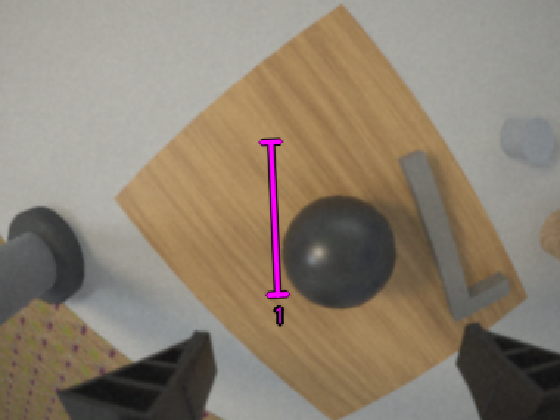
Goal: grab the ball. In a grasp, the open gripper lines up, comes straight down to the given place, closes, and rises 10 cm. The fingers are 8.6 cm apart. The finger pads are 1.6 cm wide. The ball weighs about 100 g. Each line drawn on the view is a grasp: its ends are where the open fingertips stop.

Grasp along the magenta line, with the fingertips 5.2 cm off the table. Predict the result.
A finger catches its edge, and pushes it aside.
